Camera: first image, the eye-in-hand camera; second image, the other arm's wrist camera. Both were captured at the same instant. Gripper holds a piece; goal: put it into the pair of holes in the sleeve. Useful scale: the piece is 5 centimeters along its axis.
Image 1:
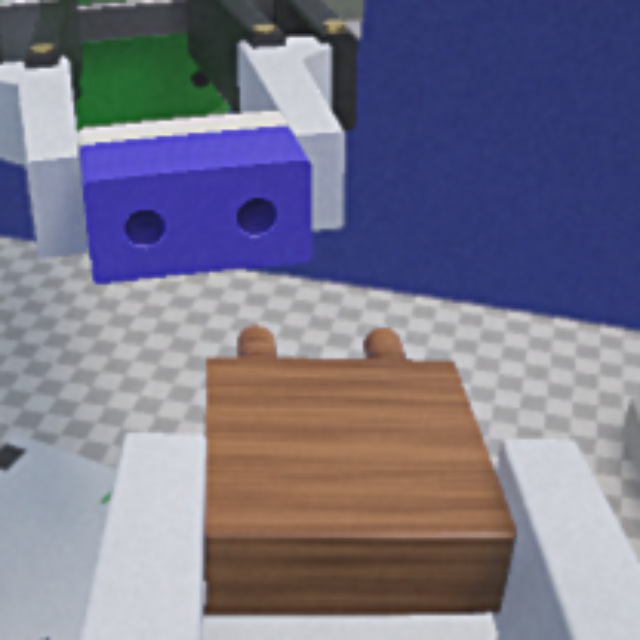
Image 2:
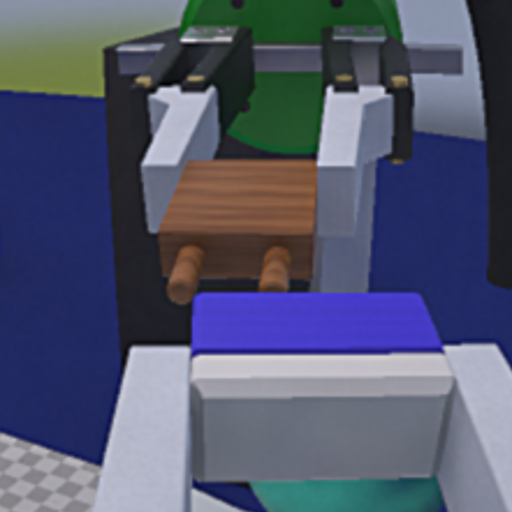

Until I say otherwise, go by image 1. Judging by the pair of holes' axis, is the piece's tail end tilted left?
yes

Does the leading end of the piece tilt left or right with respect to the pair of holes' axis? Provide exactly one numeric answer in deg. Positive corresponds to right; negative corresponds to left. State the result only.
7

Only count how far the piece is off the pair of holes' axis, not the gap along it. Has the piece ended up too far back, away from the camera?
Yes

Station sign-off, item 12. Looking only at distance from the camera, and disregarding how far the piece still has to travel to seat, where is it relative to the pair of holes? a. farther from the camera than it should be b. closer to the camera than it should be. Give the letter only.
a

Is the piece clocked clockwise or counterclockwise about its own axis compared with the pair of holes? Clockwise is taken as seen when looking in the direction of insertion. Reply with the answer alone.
clockwise

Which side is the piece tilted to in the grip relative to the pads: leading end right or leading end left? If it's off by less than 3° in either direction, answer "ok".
ok

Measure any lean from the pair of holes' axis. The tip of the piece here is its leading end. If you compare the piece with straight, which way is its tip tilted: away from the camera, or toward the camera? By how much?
Away from the camera, 6 degrees

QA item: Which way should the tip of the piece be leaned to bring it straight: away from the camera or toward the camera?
The tip should be leaned 6° toward the camera.

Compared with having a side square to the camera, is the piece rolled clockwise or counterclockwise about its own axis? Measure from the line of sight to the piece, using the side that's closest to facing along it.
clockwise
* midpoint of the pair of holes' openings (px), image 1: x=201, y=222
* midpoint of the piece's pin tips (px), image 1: x=319, y=341
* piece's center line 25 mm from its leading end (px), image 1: x=336, y=441
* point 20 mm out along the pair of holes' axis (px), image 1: x=221, y=284
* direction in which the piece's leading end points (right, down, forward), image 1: [-0.02, -0.50, 0.87]
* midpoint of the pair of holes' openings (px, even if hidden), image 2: x=306, y=342
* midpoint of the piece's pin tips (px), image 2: x=225, y=294
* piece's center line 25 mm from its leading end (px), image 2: x=241, y=230
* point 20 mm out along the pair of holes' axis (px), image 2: x=295, y=282
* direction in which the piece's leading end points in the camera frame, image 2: [-0.15, 0.53, -0.83]
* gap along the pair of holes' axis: 27.2 mm
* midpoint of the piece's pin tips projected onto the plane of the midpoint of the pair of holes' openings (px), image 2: x=228, y=377
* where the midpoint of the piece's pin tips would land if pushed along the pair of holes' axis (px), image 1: x=279, y=252

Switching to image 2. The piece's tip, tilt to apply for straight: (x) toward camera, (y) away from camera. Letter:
x

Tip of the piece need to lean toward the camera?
Yes

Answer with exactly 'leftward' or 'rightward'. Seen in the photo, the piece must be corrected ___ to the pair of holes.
rightward
